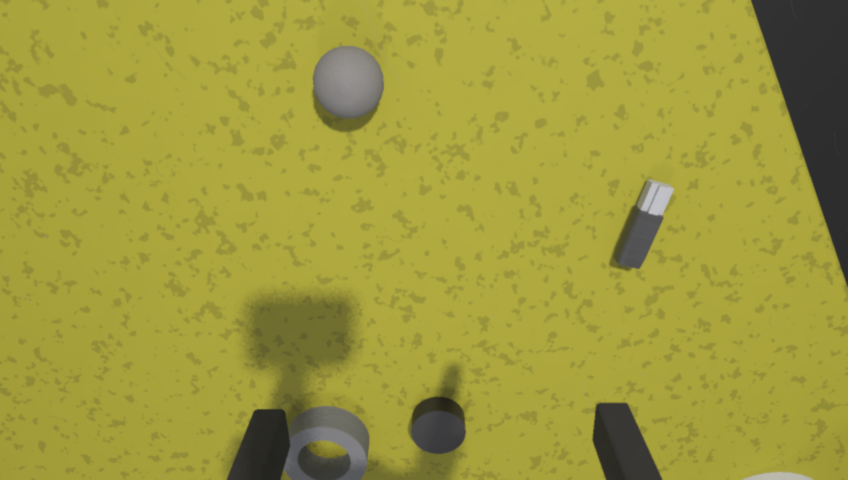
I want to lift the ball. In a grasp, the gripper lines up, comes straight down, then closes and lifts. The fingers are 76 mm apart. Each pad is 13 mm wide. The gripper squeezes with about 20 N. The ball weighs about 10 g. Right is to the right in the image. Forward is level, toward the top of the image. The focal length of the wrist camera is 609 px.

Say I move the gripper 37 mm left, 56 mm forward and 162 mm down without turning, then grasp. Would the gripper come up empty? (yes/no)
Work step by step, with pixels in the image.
Open fingertips: [270, 85] and [436, 80]
Their height above the table: 16 mm
Way in: clear.
The fingers overlap it by 16 mm from their tips.
Width at the pads: 31 mm
Once gripped, the pads press on it head-on.
Weight: about 10 g
Center of mass: [348, 82], 0 mm horizontally from the middle of where it's gripped
The pads can hold that.
Answer: no

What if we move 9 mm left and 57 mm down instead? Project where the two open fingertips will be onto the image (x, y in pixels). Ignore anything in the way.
[296, 311] and [523, 306]

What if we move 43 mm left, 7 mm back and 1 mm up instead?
[119, 454] and [418, 449]

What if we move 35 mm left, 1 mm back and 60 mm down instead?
[222, 308] and [446, 303]

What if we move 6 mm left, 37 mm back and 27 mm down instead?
[296, 462] and [538, 457]
